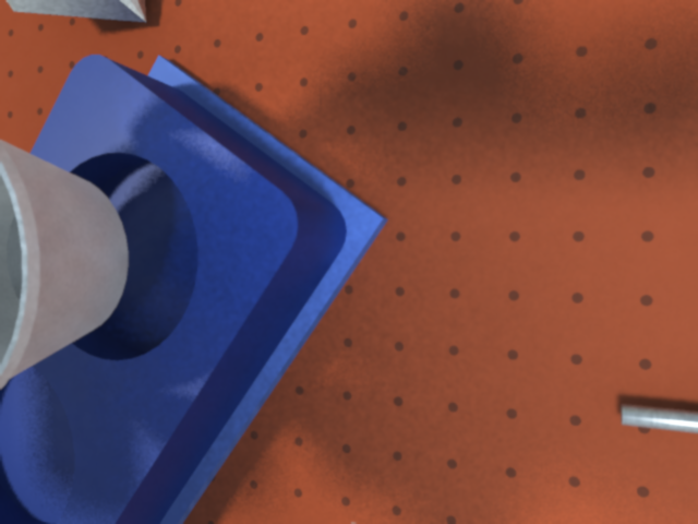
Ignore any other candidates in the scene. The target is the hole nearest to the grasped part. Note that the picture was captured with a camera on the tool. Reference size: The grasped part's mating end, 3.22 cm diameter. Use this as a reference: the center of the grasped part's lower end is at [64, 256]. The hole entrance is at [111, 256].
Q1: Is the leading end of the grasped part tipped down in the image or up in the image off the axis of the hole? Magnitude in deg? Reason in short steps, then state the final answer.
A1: Leading end at [64, 256]
10 mm back along its center line: [19, 258]
If it were straight, that would be at [19, 255]
The difference has a component of 2.2 px down in the image
At about 5.43 px/mm, that's 2.2 / 5.43 = 0.4 mm
Its tail end leans asin(0.4 / 10) = 2° that way, so its leading end points up in the image
Answer: up, 2 degrees

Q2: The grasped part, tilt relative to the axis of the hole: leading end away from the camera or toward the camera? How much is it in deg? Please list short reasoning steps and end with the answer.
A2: If it were straight, the grasped part would be seen about 48° from end-on
It's seen about 48° from end-on
Its tail end leans 48 - 48 = 0°
Answer: 0 degrees

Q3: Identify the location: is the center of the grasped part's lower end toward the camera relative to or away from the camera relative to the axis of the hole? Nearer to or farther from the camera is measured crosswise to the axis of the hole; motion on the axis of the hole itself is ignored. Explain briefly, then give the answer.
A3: Leading end at [64, 256], hole at [111, 256]
Gap along the axis ≈ 6.2 mm
Pushed straight in, it lands at [89, 256]
Its miss has a component of 21.9 px away from the camera
Scale that way ≈ 3.69 px/mm
Offset = 21.9 / 3.69 = 5.9 mm
Answer: away

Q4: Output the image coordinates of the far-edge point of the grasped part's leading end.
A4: [7, 255]

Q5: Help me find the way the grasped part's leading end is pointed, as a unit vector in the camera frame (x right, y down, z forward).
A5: [0.36, -0.04, 0.93]

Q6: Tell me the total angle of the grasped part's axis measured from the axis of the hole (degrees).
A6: 2 degrees
